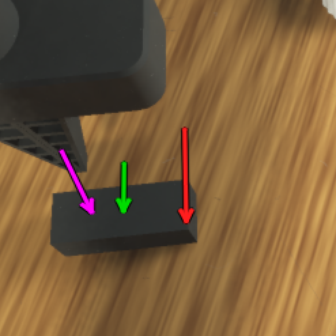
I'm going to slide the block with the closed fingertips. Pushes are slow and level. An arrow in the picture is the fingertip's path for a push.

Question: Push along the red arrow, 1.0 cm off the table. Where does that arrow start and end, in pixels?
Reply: From [184, 129] to [186, 221]

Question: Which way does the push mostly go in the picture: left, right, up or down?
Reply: down

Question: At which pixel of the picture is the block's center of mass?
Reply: [126, 218]

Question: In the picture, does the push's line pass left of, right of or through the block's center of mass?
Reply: Right of it

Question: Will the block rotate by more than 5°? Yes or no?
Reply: Yes
